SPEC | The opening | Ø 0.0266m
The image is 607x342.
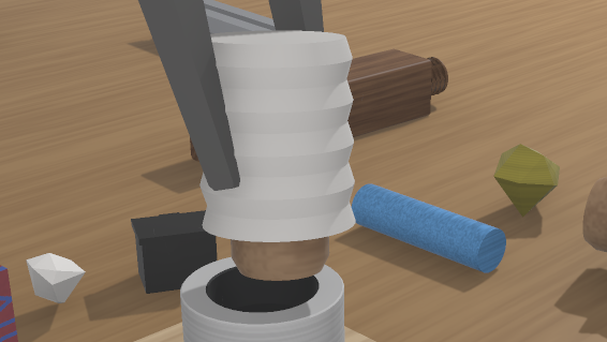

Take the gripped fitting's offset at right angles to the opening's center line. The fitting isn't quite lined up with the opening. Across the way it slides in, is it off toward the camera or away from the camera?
toward

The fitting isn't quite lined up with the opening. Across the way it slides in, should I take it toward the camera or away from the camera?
away

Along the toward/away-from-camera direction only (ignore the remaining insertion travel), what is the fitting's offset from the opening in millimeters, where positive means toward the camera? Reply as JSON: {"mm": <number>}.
{"mm": 2}

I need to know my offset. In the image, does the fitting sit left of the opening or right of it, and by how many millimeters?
Right of it, 5 mm

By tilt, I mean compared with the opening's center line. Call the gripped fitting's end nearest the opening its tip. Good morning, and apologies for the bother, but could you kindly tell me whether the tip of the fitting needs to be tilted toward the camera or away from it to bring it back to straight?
Away

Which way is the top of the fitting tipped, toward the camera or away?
away
